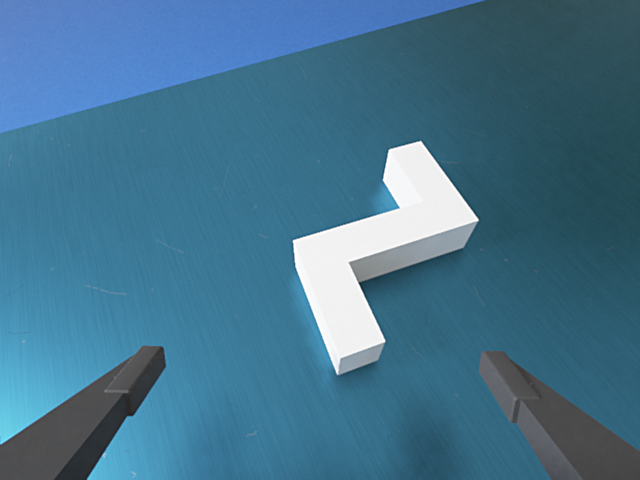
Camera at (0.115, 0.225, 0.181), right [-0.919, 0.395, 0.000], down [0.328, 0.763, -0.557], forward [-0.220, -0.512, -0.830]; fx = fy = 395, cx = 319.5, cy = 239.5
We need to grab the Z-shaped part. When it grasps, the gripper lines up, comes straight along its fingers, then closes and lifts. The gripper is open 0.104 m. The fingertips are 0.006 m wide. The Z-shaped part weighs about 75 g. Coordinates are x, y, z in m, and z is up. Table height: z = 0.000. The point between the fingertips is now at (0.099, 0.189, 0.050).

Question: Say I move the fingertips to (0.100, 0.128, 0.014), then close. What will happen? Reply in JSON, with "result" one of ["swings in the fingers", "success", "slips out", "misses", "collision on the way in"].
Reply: {"result": "success"}

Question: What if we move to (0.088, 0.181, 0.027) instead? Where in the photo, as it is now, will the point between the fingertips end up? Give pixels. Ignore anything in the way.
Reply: (337, 348)

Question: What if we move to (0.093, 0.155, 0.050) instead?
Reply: (301, 272)
